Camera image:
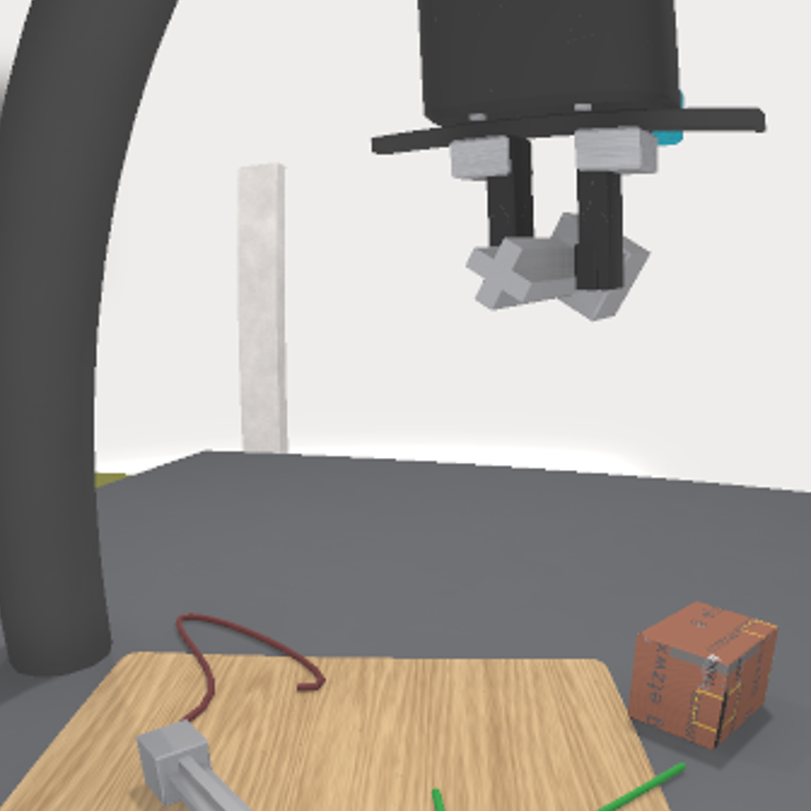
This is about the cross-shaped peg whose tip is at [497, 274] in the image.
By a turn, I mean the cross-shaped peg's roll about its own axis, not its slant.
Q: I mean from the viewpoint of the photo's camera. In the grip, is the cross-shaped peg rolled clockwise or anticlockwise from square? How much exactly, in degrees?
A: 30° clockwise
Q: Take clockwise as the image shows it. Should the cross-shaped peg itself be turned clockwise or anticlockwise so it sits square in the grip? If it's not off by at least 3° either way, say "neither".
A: Anticlockwise
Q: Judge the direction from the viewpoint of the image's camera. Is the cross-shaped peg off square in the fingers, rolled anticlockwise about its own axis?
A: No
